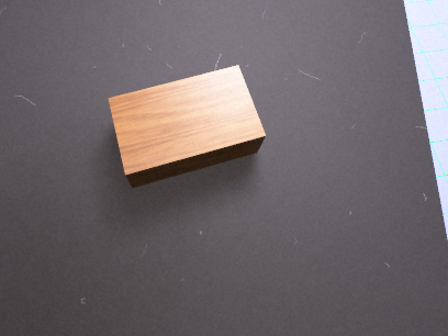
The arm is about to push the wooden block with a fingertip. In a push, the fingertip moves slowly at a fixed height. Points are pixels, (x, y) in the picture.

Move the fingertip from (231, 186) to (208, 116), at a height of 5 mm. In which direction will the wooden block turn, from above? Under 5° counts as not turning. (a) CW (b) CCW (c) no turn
b
